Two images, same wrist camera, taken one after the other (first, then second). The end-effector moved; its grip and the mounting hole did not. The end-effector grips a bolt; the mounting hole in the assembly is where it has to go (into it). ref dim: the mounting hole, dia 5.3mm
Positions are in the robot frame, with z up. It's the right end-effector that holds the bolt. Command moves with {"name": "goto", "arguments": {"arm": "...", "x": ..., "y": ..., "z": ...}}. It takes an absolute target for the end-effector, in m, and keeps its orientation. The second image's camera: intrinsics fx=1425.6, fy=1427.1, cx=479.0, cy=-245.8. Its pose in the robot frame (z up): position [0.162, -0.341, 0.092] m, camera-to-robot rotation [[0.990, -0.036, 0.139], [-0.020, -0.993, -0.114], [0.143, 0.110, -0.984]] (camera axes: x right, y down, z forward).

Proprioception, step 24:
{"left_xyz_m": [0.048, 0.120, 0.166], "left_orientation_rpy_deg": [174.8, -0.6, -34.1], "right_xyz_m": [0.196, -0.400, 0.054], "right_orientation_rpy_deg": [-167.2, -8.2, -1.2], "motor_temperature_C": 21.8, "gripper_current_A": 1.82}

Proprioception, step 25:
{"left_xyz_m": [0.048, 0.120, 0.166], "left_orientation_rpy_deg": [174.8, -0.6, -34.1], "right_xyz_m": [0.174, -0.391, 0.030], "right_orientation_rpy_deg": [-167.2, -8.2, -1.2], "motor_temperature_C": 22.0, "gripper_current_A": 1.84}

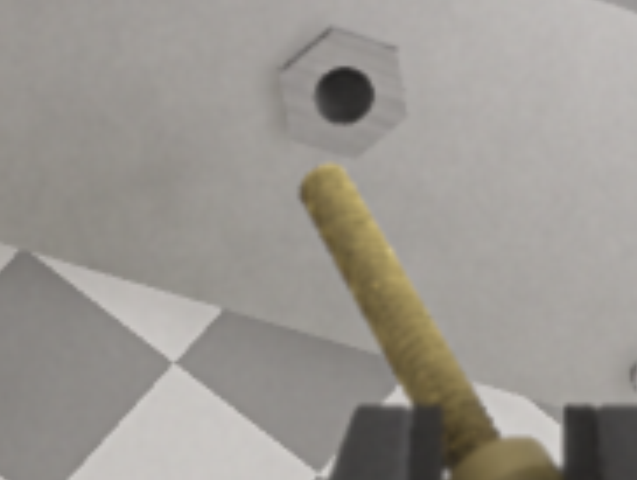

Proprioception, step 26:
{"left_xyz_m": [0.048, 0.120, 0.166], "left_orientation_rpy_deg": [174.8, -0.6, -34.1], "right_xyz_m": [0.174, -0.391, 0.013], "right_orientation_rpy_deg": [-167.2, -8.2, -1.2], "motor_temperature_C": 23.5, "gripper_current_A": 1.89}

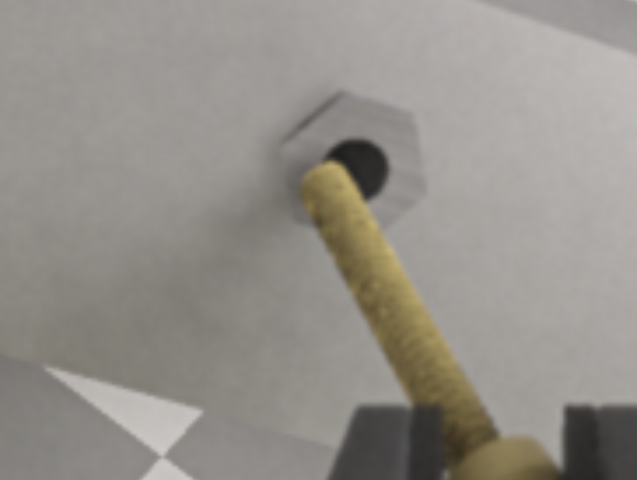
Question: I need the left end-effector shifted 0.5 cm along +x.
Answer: {"name": "goto", "arguments": {"arm": "left", "x": 0.053, "y": 0.120, "z": 0.166}}

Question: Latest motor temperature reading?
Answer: 23.5 C
